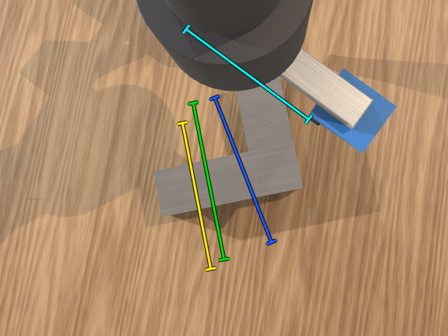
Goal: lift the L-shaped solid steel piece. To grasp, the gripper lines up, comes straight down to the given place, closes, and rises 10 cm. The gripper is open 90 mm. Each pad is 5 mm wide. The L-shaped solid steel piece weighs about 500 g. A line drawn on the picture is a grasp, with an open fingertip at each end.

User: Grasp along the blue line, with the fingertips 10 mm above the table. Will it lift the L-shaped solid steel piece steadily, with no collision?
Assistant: Yes
